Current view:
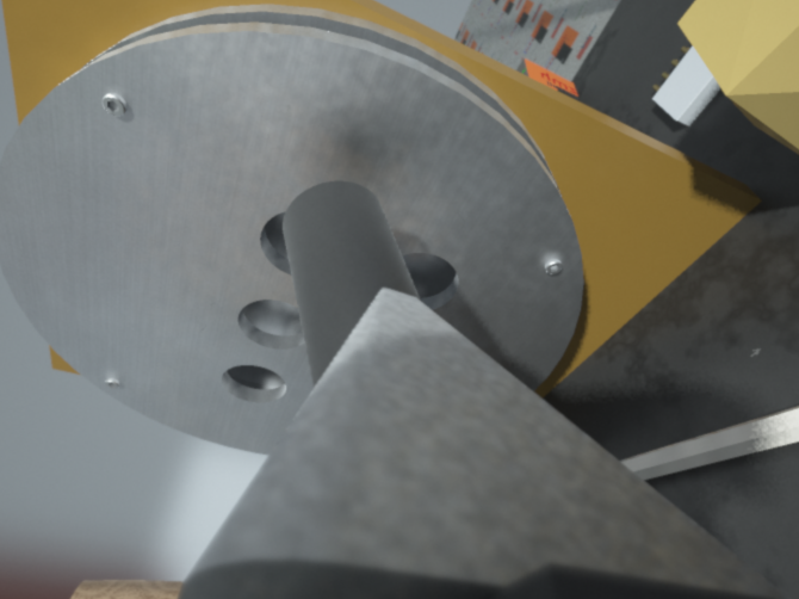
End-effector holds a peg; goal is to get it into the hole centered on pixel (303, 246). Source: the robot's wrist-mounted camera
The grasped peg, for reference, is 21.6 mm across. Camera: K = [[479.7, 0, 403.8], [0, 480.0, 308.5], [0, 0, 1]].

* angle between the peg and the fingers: 17°
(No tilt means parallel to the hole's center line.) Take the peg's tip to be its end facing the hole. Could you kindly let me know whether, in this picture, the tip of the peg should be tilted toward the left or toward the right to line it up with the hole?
The tip should be tilted toward the right.
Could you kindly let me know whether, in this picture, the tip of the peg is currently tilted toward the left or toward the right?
The tip is tilted toward the left.
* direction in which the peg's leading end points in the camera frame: [-0.28, -0.74, 0.61]
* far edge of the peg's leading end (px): (325, 249)
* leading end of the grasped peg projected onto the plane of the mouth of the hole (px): (339, 183)
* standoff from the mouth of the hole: 0.014 m
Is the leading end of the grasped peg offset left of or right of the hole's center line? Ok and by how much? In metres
right, 0.005 m
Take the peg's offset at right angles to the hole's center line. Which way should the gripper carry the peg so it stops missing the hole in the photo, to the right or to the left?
It should carry it to the left.
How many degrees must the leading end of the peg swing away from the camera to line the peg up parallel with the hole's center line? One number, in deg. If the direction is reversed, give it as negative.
0
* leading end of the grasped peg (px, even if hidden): (332, 218)
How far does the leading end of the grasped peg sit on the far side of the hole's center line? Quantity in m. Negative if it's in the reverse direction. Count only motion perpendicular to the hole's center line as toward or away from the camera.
-0.021
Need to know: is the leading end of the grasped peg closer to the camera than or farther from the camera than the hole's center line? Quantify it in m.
closer, 0.021 m
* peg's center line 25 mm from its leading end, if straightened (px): (317, 298)
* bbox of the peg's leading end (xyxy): [291, 183, 372, 249]
